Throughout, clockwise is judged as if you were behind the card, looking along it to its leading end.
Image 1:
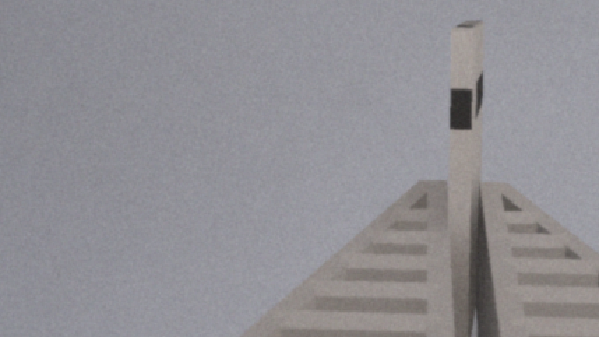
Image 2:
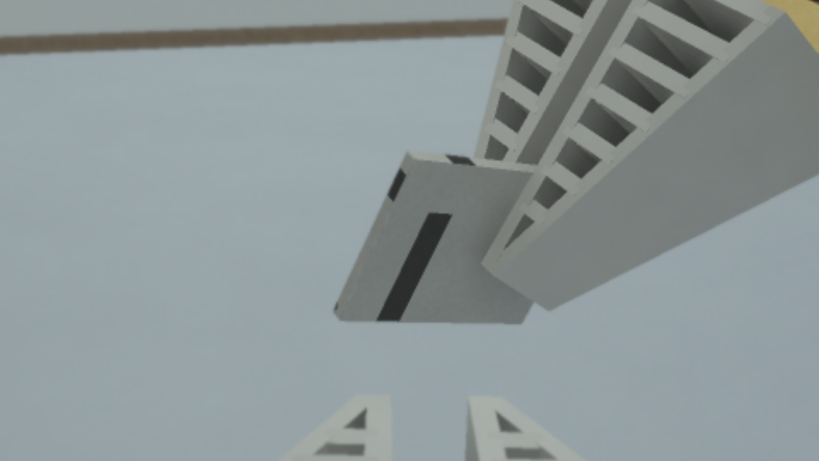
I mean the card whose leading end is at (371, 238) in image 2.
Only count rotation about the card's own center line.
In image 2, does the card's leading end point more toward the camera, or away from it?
toward
